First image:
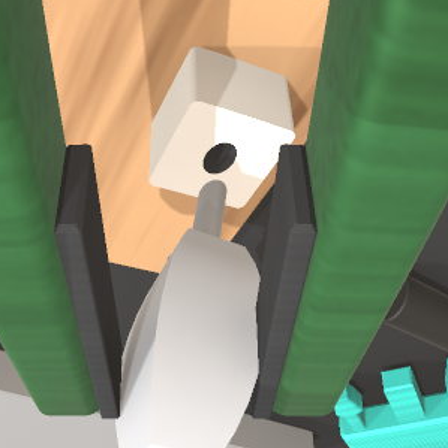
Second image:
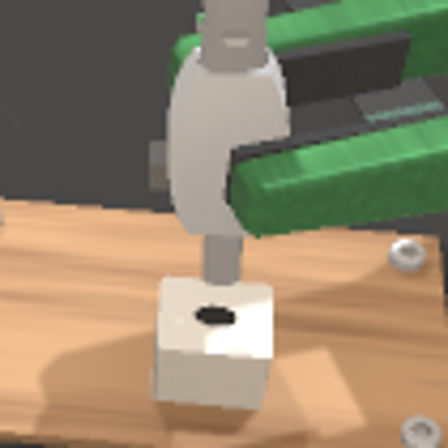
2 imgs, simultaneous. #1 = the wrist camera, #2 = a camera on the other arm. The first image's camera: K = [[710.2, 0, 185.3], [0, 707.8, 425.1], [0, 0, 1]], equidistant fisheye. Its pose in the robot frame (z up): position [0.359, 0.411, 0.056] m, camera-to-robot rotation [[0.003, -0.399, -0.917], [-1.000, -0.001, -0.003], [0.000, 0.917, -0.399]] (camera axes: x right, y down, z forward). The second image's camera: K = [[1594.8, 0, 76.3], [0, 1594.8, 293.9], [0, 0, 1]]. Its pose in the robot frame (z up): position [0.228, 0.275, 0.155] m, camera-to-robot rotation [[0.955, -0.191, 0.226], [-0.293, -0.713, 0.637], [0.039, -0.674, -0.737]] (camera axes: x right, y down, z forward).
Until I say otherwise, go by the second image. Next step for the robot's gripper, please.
Swing the grasped object's rear end 4 degrees right and 7 degrees towards the camera, pivoting on its leading end. Roll it 2 degrees clockwise, as seen from its rear end. Move the grasped object 0.11 cm towards the camera. Then guide it straight in.
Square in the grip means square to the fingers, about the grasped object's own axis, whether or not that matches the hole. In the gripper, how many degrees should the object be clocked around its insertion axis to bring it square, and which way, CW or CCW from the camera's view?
20° CCW
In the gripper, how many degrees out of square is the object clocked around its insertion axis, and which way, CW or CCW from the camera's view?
20° CW
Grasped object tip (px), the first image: (212, 192)
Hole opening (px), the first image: (219, 158)
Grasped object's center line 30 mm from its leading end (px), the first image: (176, 423)
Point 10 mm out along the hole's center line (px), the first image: (222, 218)
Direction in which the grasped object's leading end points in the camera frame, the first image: [0.14, -0.91, 0.38]
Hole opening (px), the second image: (216, 316)
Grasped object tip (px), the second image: (221, 279)
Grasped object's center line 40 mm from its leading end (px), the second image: (235, 20)
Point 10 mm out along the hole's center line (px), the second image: (223, 266)
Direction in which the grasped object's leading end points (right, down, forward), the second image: [0.02, 0.76, 0.65]
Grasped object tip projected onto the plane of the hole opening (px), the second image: (216, 310)
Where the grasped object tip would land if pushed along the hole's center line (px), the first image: (211, 156)
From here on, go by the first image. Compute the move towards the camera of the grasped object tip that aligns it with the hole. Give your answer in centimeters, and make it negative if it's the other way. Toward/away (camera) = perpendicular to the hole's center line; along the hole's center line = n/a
-0.05
